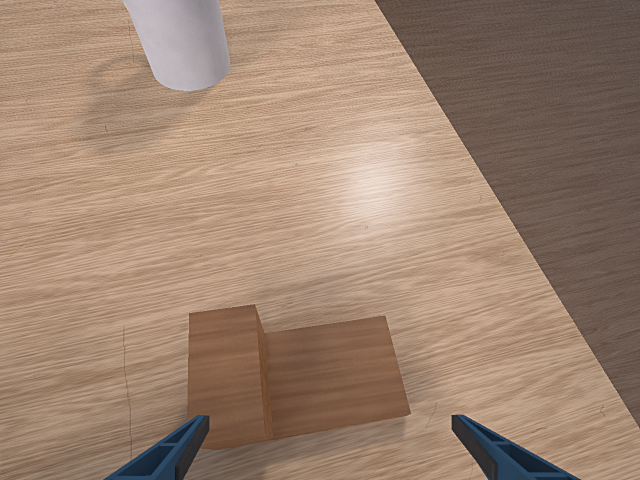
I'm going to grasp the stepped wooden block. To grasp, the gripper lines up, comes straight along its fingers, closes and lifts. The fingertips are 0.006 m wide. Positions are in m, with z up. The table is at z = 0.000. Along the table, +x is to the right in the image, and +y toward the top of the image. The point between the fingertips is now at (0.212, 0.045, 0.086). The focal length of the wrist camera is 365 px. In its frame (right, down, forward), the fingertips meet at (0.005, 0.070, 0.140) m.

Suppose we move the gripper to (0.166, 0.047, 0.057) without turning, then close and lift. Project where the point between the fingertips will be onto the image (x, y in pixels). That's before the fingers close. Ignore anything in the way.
(226, 423)

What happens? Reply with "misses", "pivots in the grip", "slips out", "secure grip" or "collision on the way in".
secure grip

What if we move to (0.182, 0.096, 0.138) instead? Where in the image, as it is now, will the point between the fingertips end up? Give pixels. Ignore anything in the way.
(247, 238)

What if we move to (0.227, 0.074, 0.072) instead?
(361, 356)
